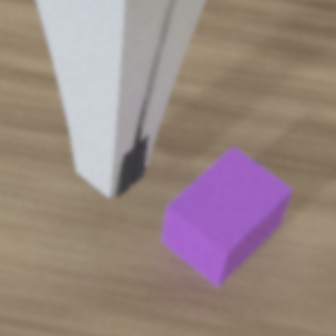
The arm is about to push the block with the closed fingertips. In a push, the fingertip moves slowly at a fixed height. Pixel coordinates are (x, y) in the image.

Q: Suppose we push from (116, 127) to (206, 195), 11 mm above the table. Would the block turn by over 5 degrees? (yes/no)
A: no
